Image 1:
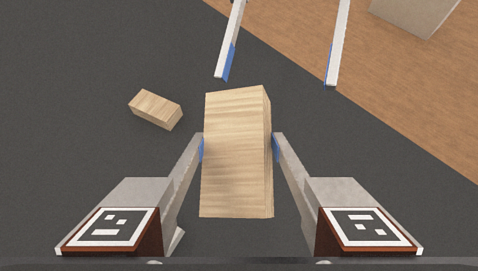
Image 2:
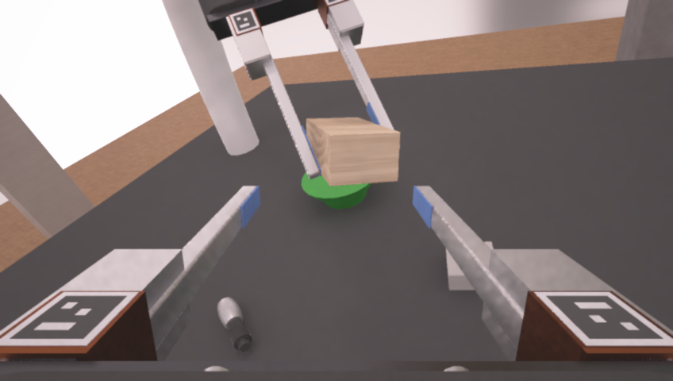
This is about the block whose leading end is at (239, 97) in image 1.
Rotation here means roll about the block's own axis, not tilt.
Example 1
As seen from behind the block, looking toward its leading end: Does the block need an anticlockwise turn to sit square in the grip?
No
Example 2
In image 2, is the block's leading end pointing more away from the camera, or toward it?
Toward
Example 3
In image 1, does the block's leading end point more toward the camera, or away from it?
Away
